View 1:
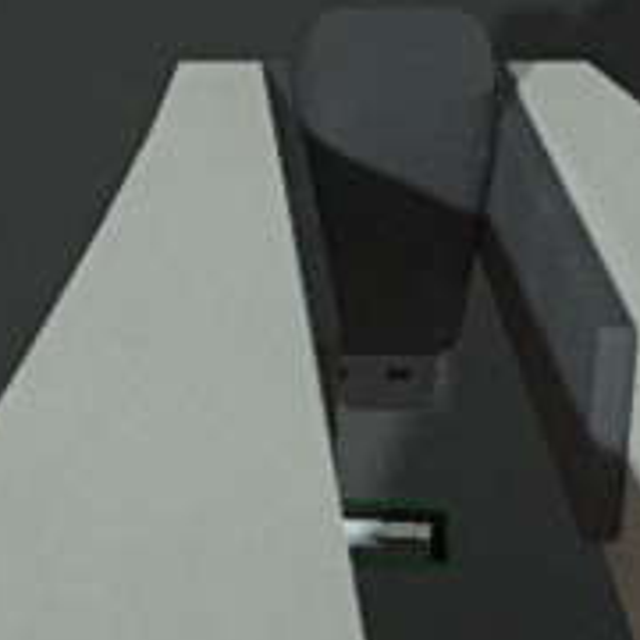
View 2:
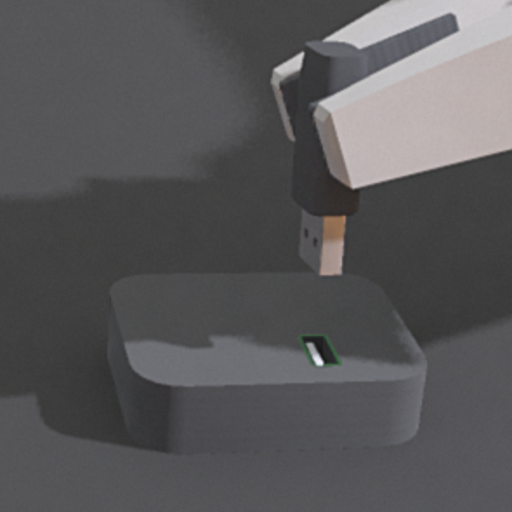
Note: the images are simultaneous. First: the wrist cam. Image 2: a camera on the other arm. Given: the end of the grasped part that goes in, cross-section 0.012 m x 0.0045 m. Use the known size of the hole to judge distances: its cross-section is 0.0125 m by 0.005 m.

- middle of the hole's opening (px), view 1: x=379, y=533
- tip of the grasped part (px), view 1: x=359, y=389
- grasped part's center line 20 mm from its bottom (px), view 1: x=377, y=243
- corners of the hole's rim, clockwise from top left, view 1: x=313, y=504, x=445, y=511, x=448, y=563, x=312, y=556
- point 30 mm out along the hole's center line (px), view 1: x=382, y=339
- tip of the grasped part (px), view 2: x=319, y=265
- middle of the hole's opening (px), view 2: x=319, y=350
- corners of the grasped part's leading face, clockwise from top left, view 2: x=298, y=255, x=320, y=254, x=341, y=275, x=319, y=276
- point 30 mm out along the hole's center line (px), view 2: x=334, y=209
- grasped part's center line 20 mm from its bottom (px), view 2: x=327, y=164
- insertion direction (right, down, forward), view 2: [-0.09, 0.87, 0.49]
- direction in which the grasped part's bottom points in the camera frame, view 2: [-0.07, 0.90, 0.43]
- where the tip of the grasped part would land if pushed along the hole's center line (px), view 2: x=310, y=354
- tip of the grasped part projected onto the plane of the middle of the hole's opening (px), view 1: x=359, y=508
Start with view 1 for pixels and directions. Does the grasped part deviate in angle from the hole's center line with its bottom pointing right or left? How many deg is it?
4 degrees left
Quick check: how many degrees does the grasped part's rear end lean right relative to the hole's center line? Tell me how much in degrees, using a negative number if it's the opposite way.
4
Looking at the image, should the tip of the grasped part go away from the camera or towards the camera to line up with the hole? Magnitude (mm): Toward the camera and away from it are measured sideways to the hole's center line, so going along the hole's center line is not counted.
2.3 mm towards
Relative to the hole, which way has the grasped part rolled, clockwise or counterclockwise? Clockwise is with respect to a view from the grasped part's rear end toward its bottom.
counterclockwise
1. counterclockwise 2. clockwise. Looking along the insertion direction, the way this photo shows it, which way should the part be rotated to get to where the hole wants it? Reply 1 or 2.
2
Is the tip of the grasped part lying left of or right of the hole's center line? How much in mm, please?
1.9 mm left
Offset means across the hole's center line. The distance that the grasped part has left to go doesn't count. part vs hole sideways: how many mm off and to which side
1.9 mm, left
